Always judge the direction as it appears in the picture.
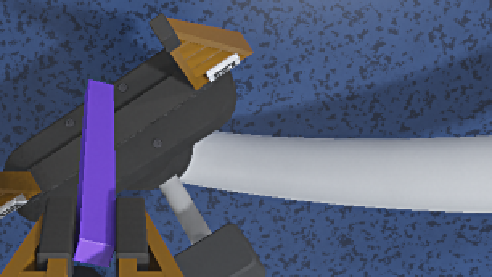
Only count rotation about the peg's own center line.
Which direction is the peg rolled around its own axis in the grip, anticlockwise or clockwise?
Clockwise
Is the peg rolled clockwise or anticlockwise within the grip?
Clockwise
